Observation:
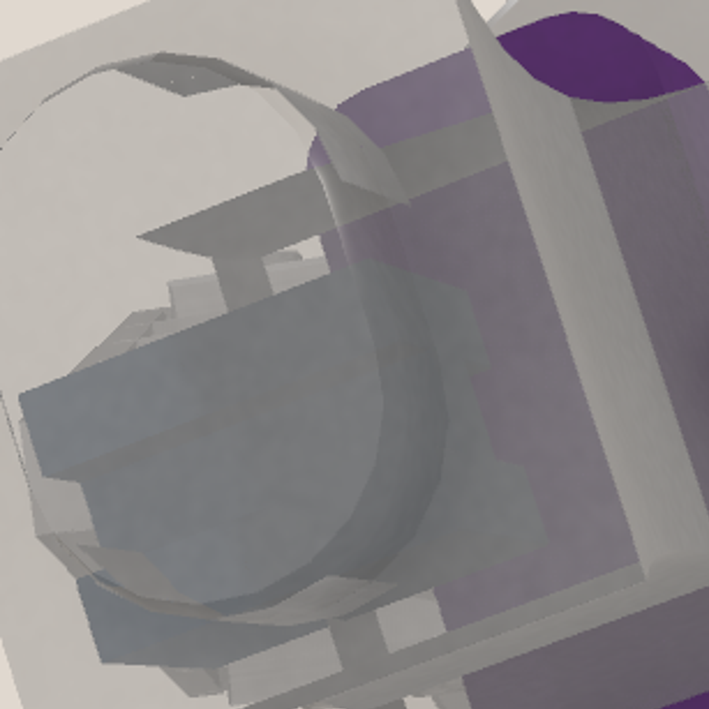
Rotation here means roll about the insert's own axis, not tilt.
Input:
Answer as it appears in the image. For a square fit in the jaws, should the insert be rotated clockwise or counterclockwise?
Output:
Clockwise
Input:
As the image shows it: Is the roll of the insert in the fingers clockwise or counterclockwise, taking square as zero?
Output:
Counterclockwise
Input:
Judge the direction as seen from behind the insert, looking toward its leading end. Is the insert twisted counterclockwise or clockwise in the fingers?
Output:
Clockwise
